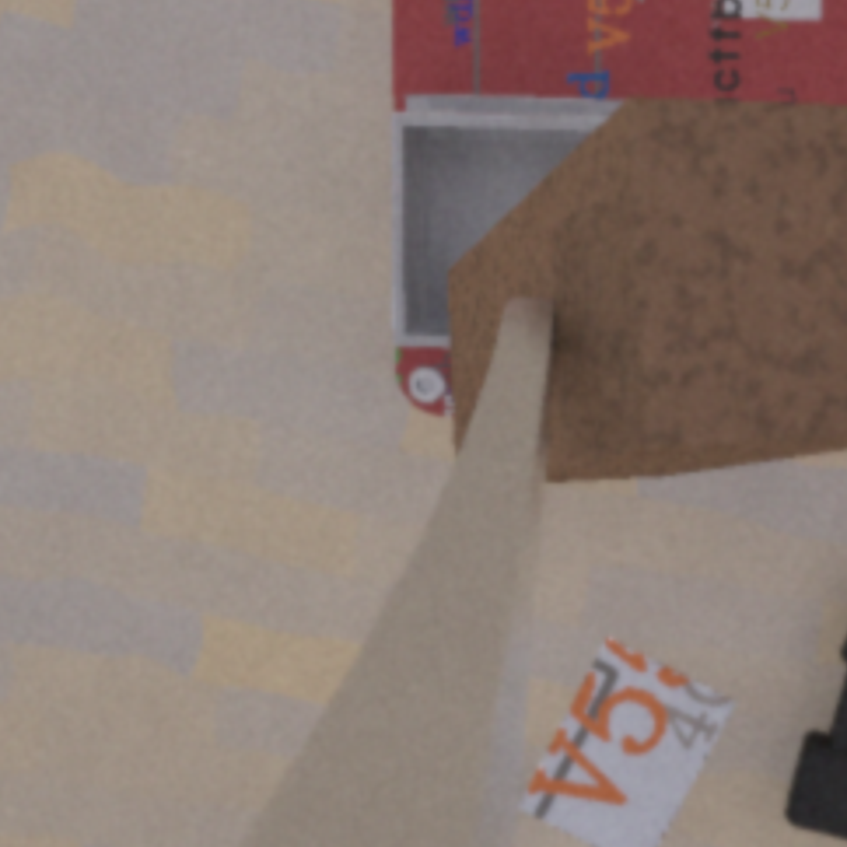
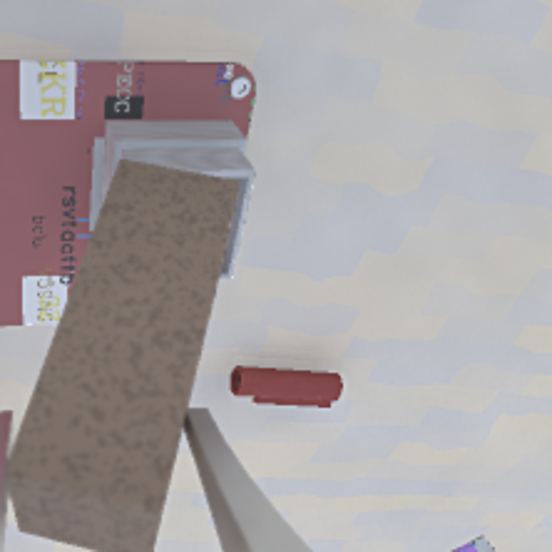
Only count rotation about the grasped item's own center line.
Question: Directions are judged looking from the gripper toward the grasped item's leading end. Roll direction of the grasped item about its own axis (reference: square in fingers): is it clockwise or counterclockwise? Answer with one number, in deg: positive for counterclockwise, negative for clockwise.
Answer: 2
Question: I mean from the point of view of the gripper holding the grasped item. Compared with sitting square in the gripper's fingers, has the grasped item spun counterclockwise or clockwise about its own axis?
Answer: counterclockwise
